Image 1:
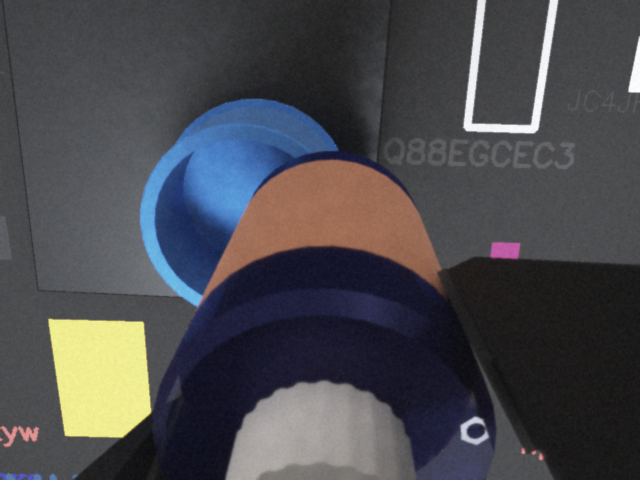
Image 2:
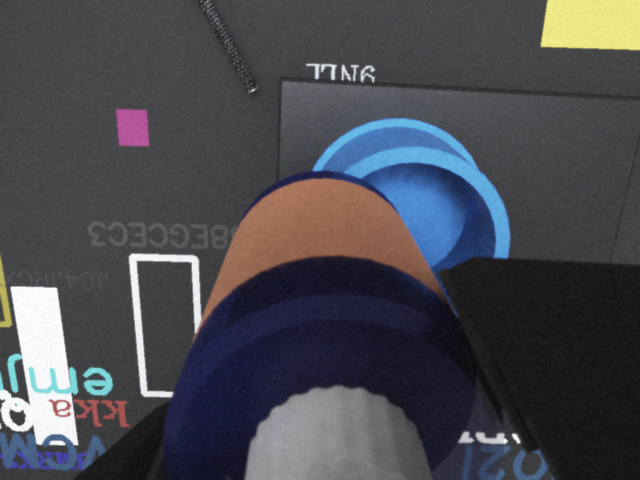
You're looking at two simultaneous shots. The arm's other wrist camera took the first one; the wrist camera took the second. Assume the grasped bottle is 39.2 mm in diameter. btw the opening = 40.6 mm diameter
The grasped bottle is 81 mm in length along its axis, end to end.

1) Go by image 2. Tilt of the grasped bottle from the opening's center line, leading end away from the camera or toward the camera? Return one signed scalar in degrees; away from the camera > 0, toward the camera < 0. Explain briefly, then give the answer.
Leading end at (321, 254)
50 mm back along its center line: (329, 371)
If it were straight, that would be at (320, 379)
The difference has a component of 5.8 px toward the camera
At about 6.05 px/mm, that's 5.8 / 6.05 = 1.0 mm
Its tail end leans asin(1.0 / 50) = 1° that way, so its leading end points away from the camera
Answer: +1
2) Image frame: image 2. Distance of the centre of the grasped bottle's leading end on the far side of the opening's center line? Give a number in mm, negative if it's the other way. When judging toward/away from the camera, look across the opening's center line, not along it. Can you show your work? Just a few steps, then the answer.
Image 2: leading end at (321, 254), opening at (408, 248)
Image 1: leading end at (331, 236), opening at (243, 227)
Let g be the gap along the axis, d the offset away from image 2's camera, and s the offset to the right in image 2
s ≈ -19.8 mm
In image 2 it looks -5.7 mm out along the axis: 0.37 g + 0.91 d + 0.18 s = -5.7
In image 1 it looks -5.6 mm out along the axis: 0.34 g - 0.77 d + 0.54 s = -5.6
Solving: g = 5.0 mm, d = -4.4 mm
Answer: -4.4
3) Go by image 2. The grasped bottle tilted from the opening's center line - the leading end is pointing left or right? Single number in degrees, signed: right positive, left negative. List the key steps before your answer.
Leading end at (321, 254)
50 mm back along its center line: (329, 371)
If it were straight, that would be at (320, 379)
The difference has a component of 10.9 px right
At about 6.92 px/mm, that's 10.9 / 6.92 = 1.6 mm
Its tail end leans asin(1.6 / 50) = 2° that way, so its leading end points left
Answer: -2
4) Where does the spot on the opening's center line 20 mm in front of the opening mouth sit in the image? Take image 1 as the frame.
(229, 259)
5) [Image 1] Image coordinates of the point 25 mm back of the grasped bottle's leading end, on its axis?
(329, 284)
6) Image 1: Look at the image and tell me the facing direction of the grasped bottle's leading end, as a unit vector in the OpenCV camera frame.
[0.03, -0.36, 0.93]
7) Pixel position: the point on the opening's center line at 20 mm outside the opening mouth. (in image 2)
(422, 282)
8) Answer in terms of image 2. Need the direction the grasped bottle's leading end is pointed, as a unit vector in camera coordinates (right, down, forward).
[-0.03, -0.32, 0.95]
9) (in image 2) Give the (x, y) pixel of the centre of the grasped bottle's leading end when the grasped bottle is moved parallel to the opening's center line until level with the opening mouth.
(321, 247)
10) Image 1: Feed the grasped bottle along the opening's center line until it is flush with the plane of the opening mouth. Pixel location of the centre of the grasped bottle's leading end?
(331, 228)
